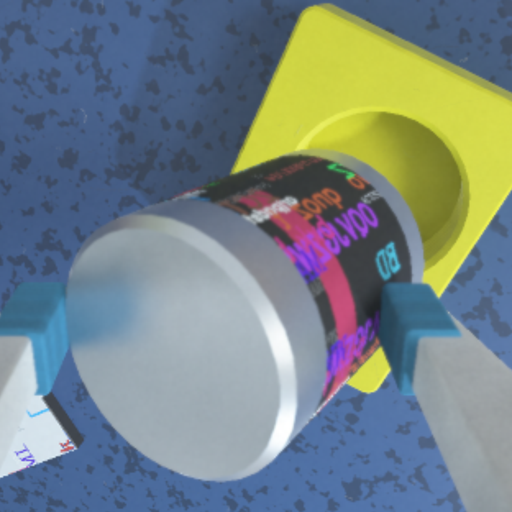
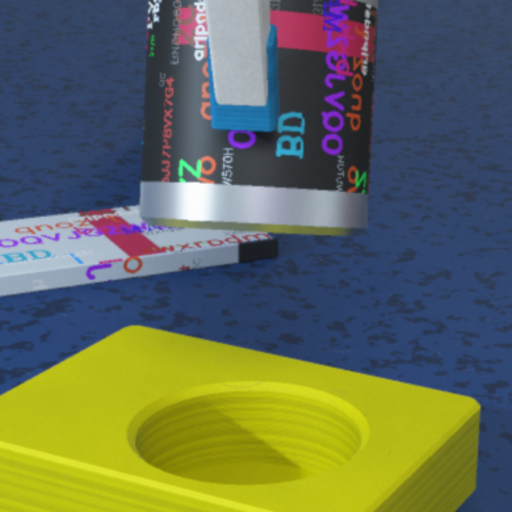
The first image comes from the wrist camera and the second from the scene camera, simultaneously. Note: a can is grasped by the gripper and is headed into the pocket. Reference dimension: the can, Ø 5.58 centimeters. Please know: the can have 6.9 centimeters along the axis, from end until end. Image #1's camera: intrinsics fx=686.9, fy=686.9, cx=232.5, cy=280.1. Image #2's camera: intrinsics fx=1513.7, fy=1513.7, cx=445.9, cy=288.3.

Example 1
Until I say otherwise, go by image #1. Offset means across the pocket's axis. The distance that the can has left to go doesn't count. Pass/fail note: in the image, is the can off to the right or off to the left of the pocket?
Off to the left
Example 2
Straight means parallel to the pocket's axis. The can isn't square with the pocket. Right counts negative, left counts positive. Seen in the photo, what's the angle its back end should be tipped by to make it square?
-17°
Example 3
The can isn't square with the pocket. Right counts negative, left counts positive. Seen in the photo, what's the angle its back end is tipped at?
17°
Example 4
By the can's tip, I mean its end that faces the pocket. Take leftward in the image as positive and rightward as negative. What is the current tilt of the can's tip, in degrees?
-17°
